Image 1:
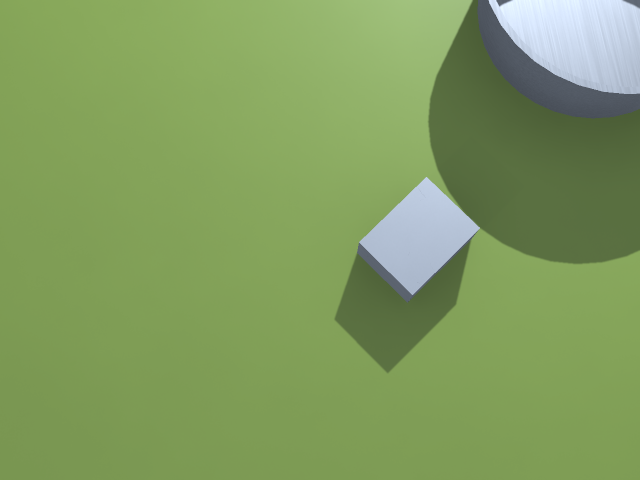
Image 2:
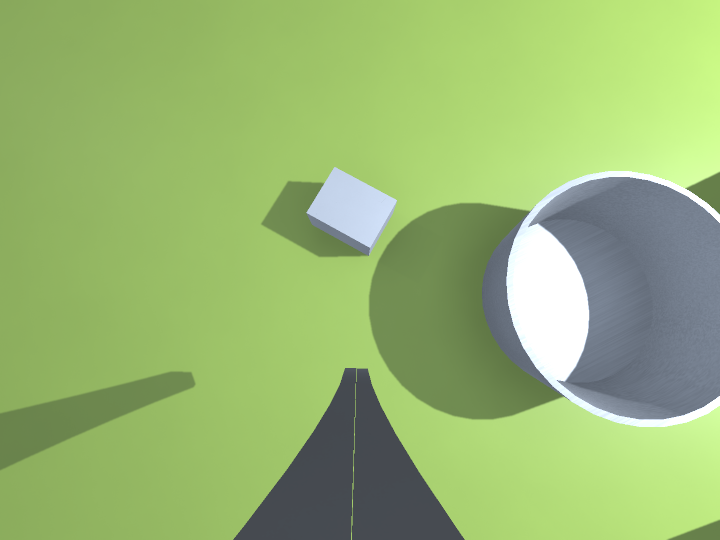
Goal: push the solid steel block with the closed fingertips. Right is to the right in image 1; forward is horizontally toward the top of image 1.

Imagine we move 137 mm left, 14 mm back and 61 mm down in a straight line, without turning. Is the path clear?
Yes
